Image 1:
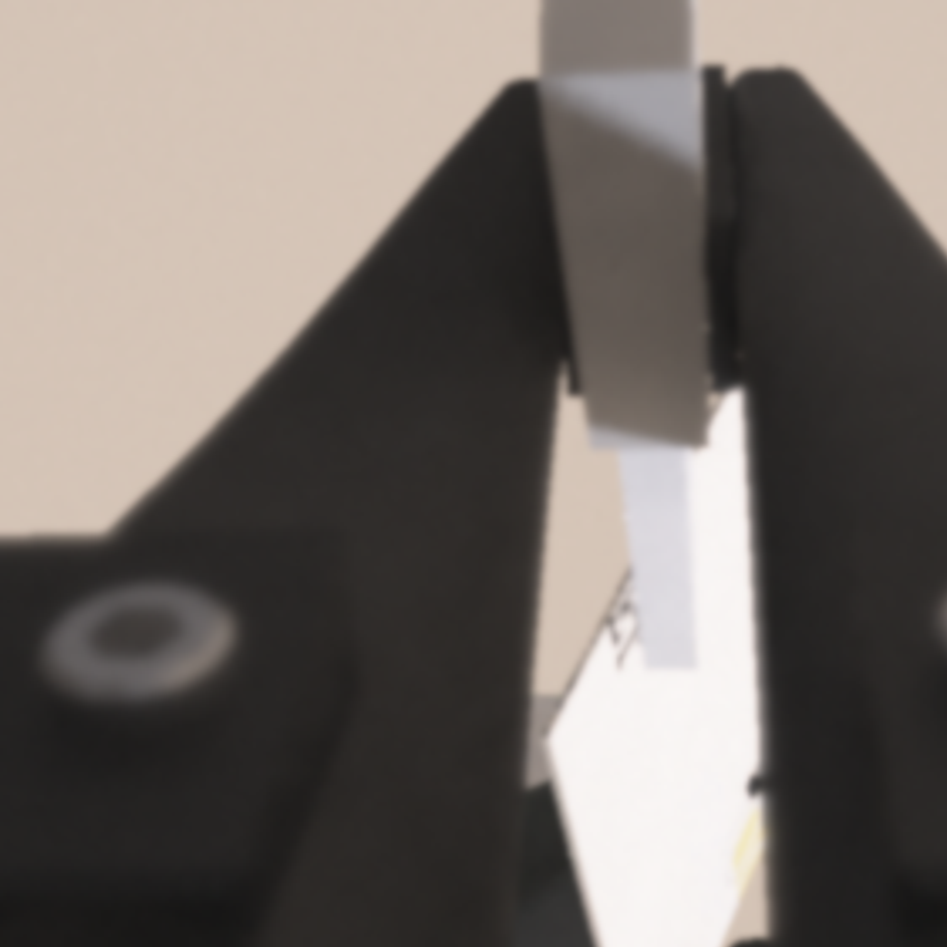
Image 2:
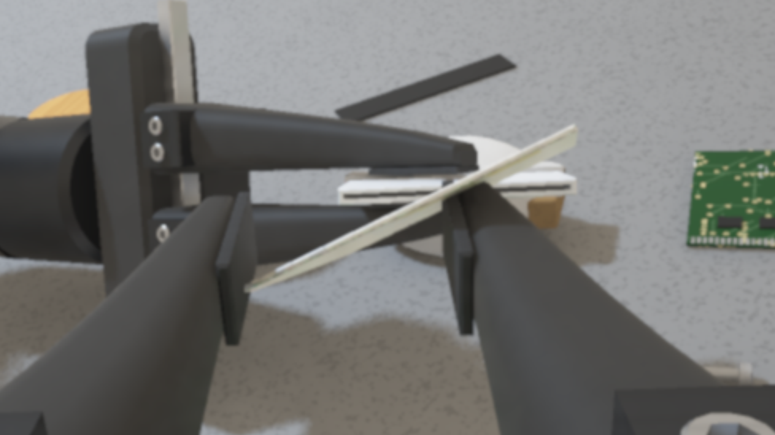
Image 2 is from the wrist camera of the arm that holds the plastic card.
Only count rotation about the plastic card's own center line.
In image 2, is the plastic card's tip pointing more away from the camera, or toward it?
away
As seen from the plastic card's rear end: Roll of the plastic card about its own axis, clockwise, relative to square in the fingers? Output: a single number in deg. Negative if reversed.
-23
